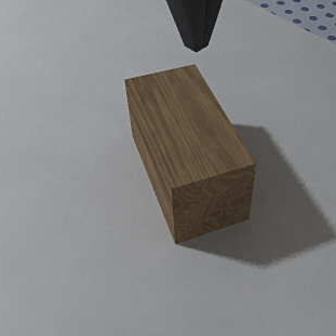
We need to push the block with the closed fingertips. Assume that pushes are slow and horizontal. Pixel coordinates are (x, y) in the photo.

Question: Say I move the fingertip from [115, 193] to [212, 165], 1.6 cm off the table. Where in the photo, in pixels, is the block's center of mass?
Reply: [185, 148]

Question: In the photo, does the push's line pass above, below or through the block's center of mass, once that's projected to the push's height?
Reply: Below it

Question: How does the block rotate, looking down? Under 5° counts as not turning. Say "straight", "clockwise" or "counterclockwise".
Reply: counterclockwise
